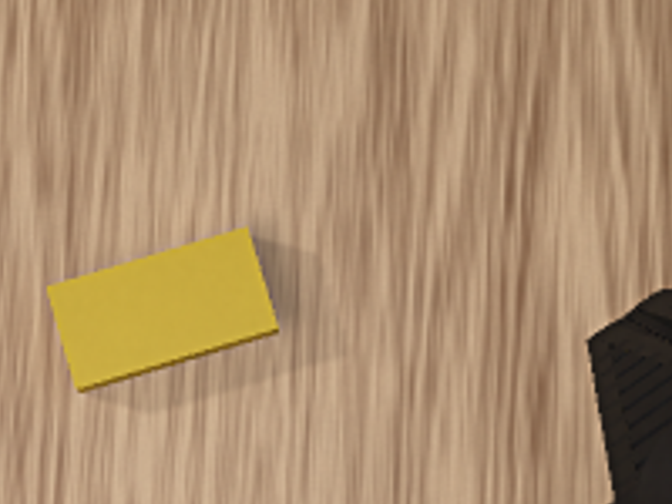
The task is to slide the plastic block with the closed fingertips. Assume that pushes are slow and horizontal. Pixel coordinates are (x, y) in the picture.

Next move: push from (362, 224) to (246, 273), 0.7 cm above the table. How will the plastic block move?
It slides along with almost no turn.
